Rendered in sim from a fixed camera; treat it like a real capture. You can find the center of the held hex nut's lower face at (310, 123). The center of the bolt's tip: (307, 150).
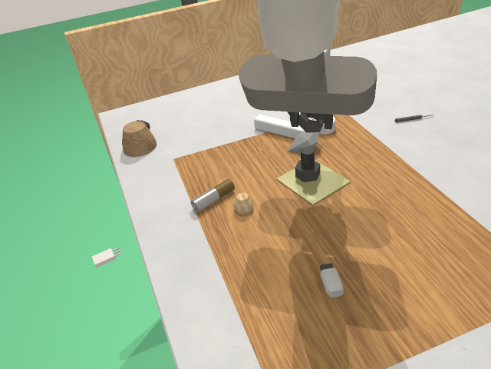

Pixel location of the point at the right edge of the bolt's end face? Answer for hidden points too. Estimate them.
(314, 150)

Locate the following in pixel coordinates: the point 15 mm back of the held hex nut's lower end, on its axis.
(313, 115)

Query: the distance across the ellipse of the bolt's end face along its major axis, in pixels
13 px

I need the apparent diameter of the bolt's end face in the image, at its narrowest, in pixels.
7 px

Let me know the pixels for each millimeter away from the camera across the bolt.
0.4

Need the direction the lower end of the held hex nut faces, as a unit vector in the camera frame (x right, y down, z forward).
[-0.08, 0.55, 0.83]

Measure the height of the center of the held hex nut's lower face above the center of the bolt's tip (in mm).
43.2 mm

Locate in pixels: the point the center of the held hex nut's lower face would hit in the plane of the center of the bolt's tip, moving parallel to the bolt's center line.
(310, 150)

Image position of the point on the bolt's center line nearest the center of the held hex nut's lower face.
(307, 123)

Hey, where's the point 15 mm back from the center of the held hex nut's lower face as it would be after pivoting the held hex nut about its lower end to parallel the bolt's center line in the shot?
(310, 113)

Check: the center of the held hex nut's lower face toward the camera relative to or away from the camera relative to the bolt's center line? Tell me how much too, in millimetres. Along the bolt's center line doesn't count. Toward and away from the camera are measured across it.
Unclear from this view: probably between 7.0 mm toward and 4.0 mm away. A closer look or another angle would help.

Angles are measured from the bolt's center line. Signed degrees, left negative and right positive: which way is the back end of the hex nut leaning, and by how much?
+12°

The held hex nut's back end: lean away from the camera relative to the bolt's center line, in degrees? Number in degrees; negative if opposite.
-17

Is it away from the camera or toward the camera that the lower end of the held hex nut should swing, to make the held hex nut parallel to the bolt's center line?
toward
